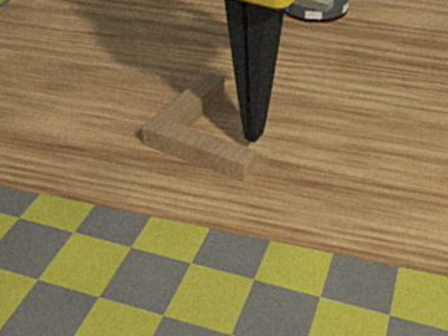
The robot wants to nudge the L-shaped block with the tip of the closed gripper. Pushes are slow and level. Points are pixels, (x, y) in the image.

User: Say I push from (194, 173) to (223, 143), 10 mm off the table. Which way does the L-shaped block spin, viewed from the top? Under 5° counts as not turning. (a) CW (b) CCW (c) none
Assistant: b
